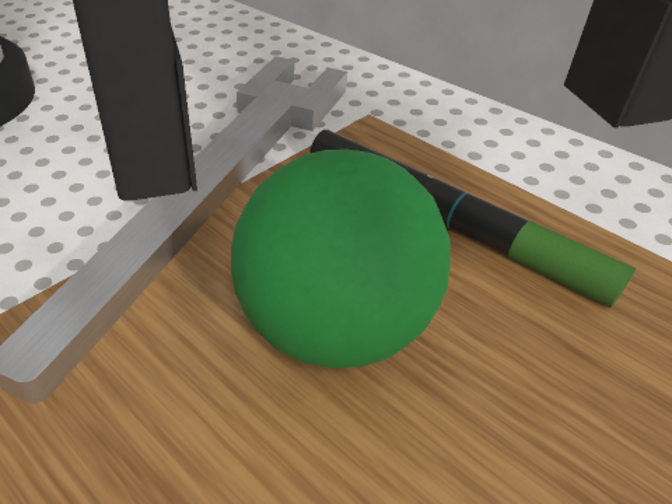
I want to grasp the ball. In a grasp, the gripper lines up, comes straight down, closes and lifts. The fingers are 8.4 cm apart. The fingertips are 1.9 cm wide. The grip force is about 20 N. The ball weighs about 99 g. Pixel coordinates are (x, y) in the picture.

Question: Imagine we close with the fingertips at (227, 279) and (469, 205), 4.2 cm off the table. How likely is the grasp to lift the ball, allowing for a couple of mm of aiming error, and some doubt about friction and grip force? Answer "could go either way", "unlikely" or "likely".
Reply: likely
